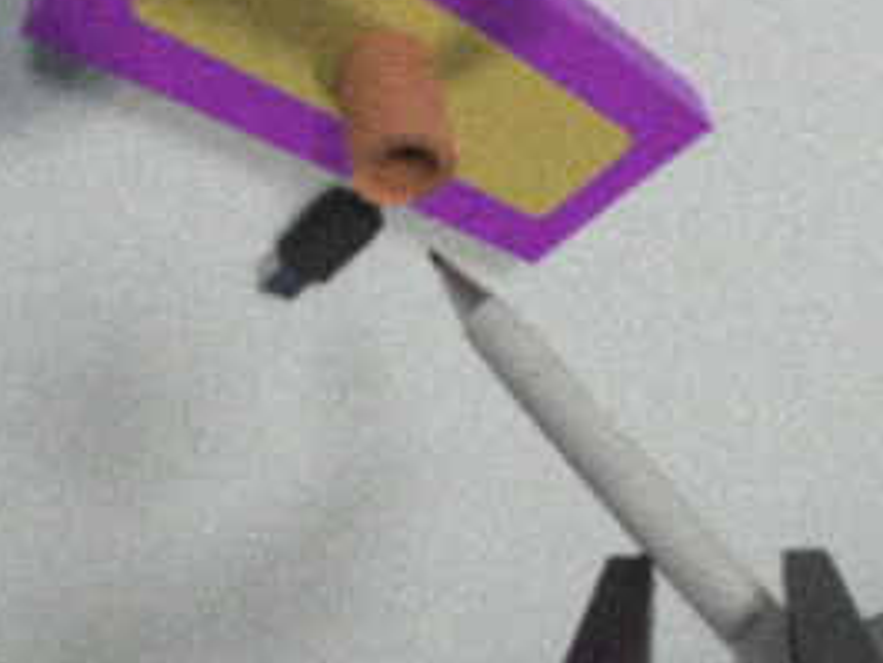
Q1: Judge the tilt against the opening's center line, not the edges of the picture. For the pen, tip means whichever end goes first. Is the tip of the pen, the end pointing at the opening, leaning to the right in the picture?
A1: No

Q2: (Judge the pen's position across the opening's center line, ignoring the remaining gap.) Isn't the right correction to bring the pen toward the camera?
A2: Yes

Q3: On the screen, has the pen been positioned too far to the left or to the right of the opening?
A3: It has been positioned too far to the right.

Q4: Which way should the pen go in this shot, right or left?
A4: It should go left.

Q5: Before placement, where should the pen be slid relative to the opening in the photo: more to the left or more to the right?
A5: It should be slid more to the left.

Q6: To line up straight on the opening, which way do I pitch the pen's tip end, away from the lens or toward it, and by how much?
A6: Toward the lens, 3°

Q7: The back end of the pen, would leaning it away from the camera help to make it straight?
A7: Yes
